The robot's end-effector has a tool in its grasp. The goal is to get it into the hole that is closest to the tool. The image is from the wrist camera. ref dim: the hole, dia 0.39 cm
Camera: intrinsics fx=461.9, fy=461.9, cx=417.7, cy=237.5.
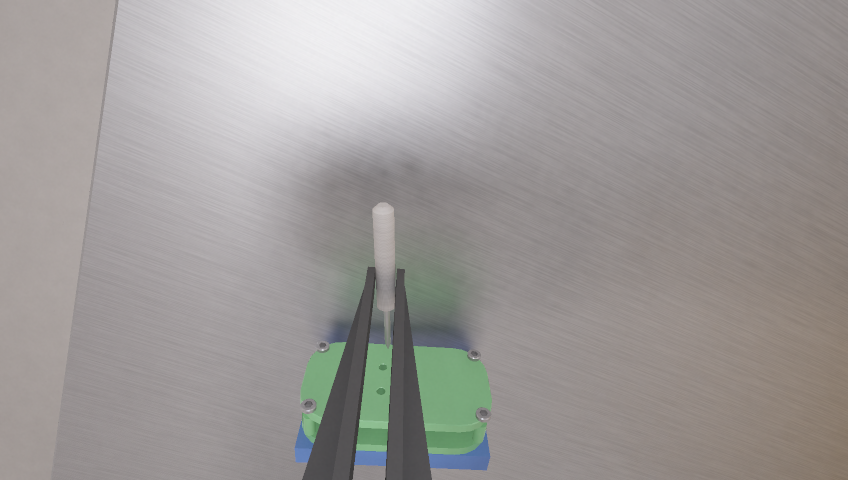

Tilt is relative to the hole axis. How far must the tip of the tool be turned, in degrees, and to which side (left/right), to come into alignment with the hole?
4 degrees, left

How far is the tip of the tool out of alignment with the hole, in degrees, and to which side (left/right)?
4 degrees, right

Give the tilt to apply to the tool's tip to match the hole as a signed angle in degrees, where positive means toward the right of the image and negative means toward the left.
-4°

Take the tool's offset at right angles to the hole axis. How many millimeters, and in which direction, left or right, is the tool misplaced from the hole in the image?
2 mm, right

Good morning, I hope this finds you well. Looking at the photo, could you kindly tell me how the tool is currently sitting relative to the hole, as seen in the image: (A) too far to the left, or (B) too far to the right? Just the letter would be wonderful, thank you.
B

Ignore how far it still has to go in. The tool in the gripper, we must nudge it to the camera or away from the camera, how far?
To the camera, 2 mm.

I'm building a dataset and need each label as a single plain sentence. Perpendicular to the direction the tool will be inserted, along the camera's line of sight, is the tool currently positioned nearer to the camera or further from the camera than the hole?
It is positioned further from the camera.

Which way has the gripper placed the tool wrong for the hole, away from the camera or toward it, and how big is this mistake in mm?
Away from the camera, 2 mm.
